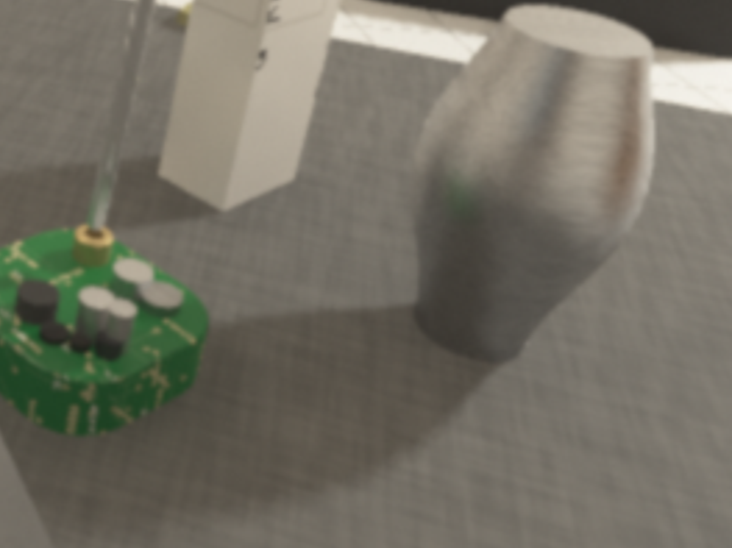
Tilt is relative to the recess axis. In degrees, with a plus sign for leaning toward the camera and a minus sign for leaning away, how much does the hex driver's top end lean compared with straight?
+6.7°
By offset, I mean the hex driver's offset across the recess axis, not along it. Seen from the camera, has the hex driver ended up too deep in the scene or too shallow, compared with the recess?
Too shallow
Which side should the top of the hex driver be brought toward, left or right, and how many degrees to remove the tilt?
Left, 2.3°
